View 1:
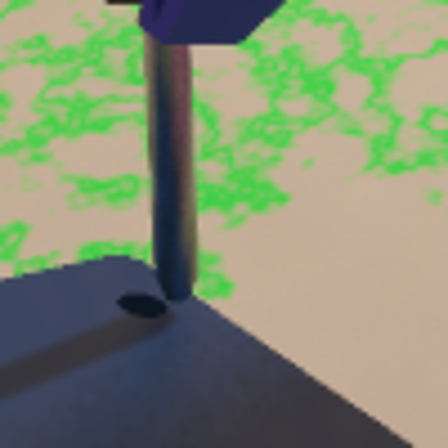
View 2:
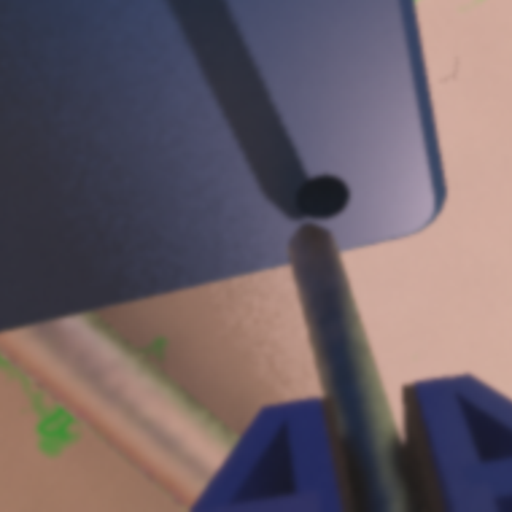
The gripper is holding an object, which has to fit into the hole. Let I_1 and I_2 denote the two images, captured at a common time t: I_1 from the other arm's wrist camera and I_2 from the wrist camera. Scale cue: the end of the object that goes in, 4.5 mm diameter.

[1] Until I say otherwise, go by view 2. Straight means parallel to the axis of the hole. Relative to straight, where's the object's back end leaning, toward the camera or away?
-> It's leaning toward the camera.
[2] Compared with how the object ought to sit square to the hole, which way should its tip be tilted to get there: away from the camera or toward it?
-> Toward it
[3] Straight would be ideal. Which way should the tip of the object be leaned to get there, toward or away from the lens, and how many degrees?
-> Toward the lens, 11°
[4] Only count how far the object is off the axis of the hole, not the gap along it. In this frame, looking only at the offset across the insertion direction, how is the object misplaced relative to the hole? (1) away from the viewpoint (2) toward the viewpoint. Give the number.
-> 1
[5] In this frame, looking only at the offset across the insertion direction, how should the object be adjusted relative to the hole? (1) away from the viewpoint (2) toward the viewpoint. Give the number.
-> 2
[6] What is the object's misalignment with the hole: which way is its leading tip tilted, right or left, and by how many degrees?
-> Left, 3 degrees
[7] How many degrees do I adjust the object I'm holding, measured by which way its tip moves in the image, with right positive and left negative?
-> 3°
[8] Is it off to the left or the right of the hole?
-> left
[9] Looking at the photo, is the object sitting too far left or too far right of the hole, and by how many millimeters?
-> Too far left, 2.0 mm
